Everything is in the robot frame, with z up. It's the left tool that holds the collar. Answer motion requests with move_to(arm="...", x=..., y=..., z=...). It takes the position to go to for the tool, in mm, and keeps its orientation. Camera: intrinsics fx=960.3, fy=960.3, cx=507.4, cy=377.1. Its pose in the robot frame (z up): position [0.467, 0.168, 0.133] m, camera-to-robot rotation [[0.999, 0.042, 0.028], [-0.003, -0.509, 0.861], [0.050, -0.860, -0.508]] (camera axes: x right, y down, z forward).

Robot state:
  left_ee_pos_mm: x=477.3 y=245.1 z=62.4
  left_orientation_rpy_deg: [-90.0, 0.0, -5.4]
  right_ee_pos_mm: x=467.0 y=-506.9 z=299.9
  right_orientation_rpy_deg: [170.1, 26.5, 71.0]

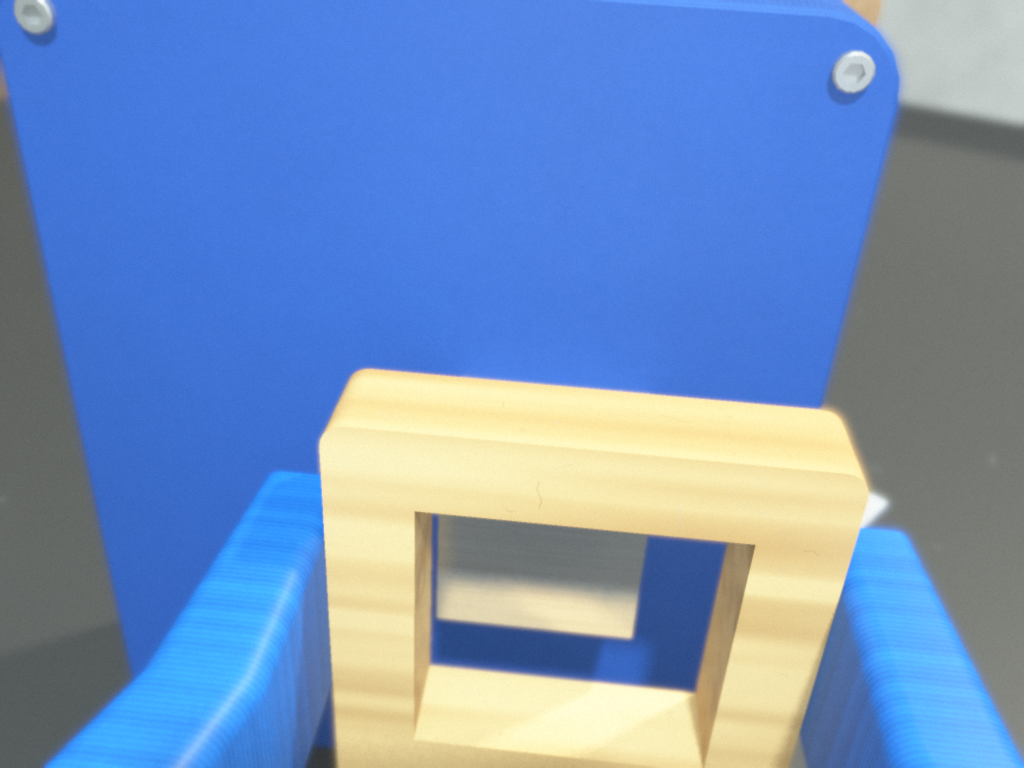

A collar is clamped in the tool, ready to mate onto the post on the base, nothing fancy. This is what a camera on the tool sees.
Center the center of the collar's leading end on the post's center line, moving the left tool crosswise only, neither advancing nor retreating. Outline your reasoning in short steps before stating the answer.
Now at x=477.3 y=245.1 z=62.4
Move by x=-3.8 y=0.4 z=1.8
x: 477.3 - 3.8 = 473.5
y: 245.1 + 0.4 = 245.5
z: 62.4 + 1.8 = 64.2
Answer: move_to(arm="left", x=473.5, y=245.5, z=64.2)
